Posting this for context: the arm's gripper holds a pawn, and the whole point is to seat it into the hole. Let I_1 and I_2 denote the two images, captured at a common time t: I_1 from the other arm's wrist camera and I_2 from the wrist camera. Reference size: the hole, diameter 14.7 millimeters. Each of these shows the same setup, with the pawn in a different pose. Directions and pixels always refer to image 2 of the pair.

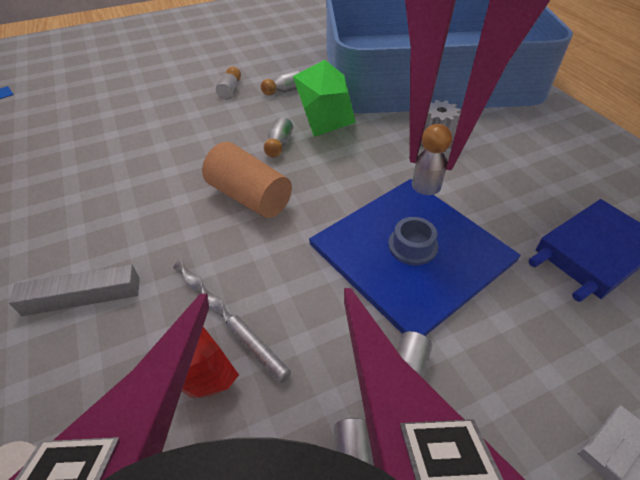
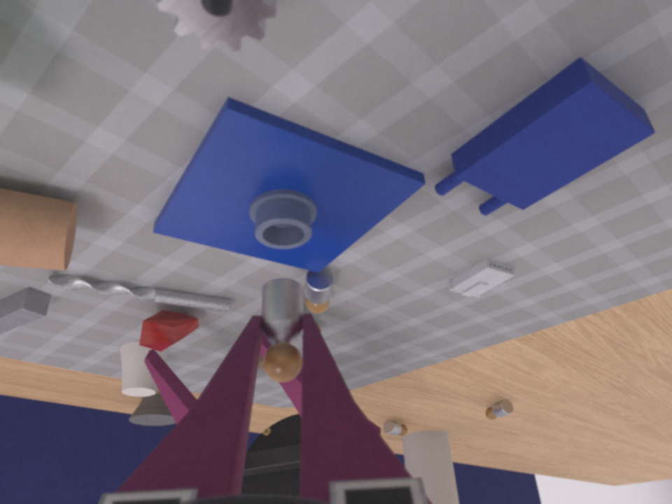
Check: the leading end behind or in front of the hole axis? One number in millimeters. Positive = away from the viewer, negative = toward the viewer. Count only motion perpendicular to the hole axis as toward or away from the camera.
-5.8

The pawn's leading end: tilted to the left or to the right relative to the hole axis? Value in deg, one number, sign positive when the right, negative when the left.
0.0

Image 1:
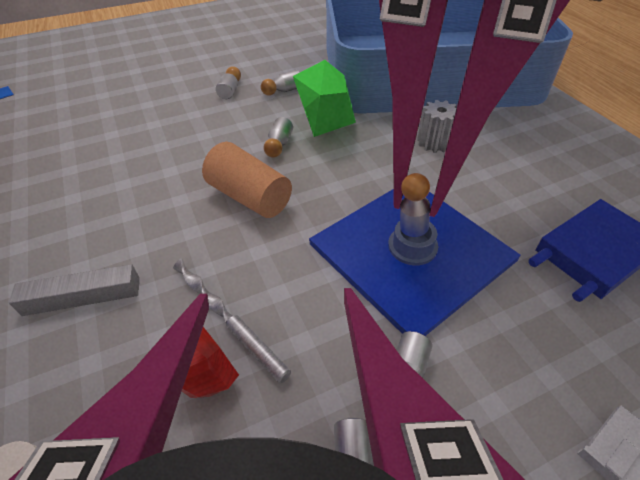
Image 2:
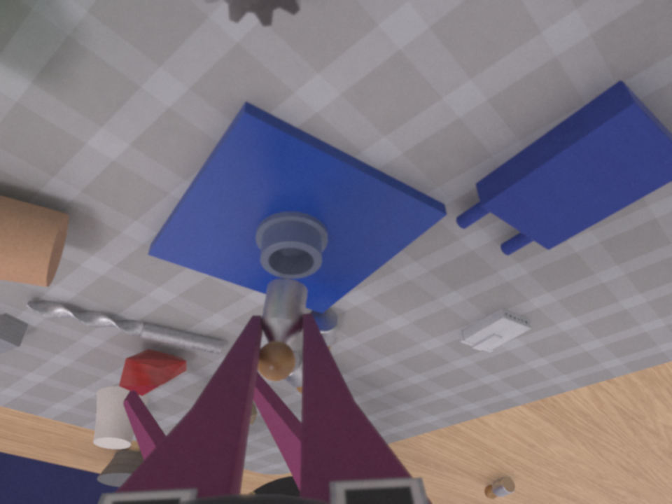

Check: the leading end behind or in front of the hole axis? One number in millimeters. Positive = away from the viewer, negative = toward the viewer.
4.5

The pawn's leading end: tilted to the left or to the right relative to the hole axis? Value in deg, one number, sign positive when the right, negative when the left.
6.1
